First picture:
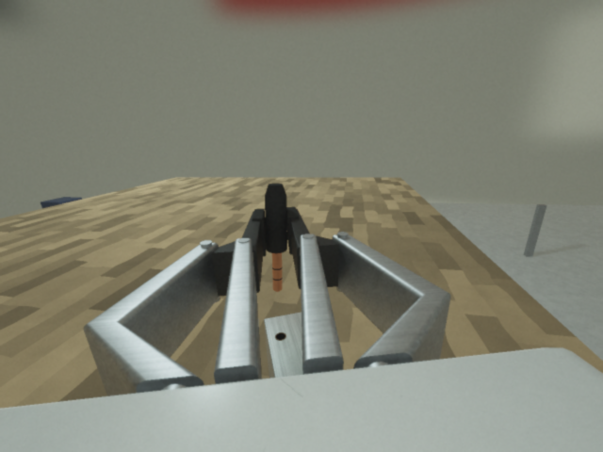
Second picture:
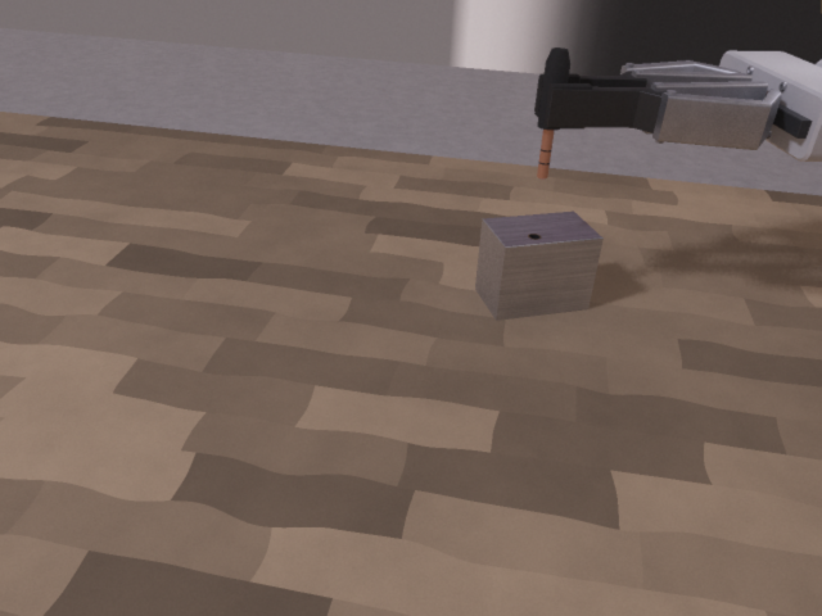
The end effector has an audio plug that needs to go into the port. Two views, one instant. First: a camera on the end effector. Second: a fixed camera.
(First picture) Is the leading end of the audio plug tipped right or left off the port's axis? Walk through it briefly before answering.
Leading end at x=277, y=290
50 mm back along its center line: x=276, y=219
If it were straight, that would be at x=272, y=219
The difference has a component of 3.3 px right
At about 1.63 px/mm, that's 3.3 / 1.63 = 2.0 mm
Its rear end leans asin(2.0 / 50) = 2° that way, so its leading end points left
Answer: Left
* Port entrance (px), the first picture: x=280, y=336
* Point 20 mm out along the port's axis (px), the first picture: x=279, y=313
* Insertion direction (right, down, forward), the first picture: [0.03, 0.95, 0.32]
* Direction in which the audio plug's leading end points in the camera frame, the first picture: [-0.01, 0.95, 0.32]
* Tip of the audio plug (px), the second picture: x=542, y=178
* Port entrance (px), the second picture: x=534, y=236
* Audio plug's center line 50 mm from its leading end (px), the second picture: x=554, y=90
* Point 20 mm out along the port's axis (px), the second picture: x=539, y=206
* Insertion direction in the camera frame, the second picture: [-0.04, 0.84, 0.54]
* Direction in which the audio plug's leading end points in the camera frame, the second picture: [-0.04, 0.86, 0.51]
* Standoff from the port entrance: 38.1 mm
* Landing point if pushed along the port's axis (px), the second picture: x=533, y=236
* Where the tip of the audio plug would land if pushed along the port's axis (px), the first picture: x=280, y=335
